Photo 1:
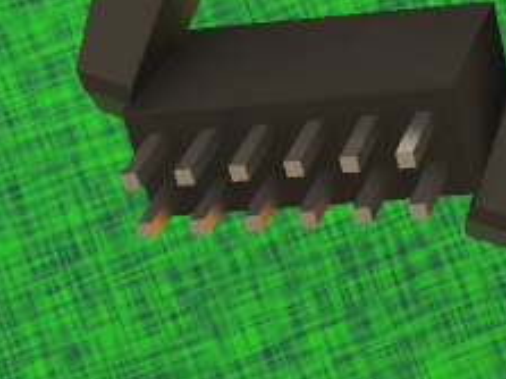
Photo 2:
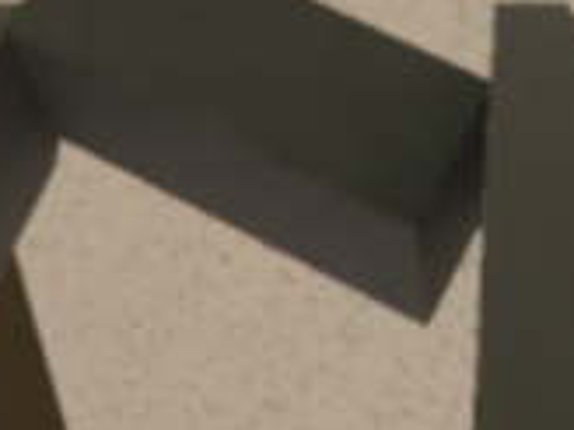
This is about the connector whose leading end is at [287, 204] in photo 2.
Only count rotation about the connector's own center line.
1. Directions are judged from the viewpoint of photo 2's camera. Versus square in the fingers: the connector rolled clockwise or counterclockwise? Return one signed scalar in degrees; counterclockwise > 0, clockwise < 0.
-26
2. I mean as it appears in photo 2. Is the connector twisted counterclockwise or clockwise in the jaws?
Clockwise
